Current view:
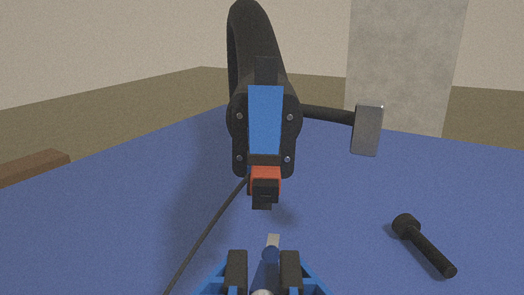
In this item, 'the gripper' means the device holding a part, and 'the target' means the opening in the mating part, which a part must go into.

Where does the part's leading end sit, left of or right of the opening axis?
right
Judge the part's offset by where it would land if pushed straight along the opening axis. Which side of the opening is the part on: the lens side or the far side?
the far side
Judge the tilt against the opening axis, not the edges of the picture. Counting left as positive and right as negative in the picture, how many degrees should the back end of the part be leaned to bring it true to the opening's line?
-7°
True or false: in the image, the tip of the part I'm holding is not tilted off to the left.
True
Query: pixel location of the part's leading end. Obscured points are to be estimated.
[274, 234]
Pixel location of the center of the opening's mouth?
[265, 194]
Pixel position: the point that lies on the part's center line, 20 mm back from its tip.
[268, 268]
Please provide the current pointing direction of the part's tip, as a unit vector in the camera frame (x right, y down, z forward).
[0.14, -0.39, 0.91]
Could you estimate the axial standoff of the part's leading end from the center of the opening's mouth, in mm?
23.5
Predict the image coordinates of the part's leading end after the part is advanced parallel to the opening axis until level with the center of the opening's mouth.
[273, 206]
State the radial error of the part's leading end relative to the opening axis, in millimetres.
7.7
